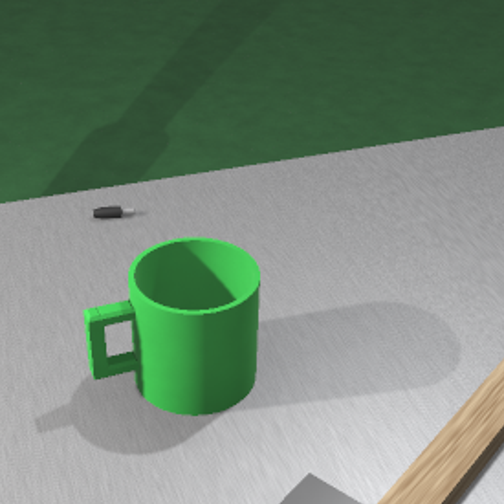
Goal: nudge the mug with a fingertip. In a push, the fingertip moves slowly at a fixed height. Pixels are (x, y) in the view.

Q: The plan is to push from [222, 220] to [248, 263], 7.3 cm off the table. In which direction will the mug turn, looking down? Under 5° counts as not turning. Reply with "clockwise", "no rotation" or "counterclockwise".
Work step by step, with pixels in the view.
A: In the view, it goes mostly down.
The center of mass is at [186, 335]. Projected to the push's height, it's at [185, 283].
The push's line passes right of the center of mass.
Pushing down, right of the center of mass, turns it clockwise.
Answer: clockwise
